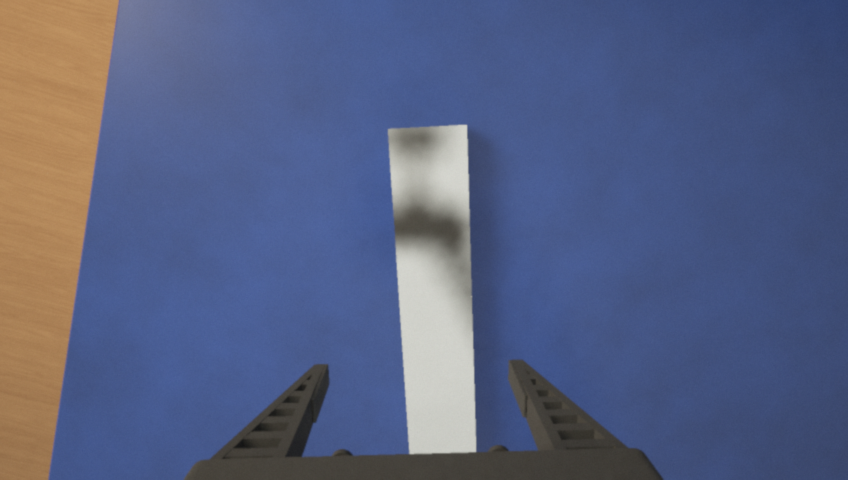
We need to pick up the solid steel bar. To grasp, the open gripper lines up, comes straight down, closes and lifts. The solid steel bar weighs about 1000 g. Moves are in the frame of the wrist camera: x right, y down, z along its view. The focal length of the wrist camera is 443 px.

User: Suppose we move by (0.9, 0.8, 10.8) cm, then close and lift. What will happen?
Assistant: It's held firmly, and lifts cleanly.

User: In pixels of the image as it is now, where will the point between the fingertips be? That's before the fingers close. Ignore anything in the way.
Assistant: (435, 331)

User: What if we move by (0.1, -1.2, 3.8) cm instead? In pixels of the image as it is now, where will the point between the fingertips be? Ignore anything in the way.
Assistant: (423, 319)

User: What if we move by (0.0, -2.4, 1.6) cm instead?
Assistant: (419, 299)

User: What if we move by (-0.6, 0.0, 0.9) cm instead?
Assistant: (403, 364)

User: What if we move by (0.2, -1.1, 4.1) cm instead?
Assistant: (425, 319)
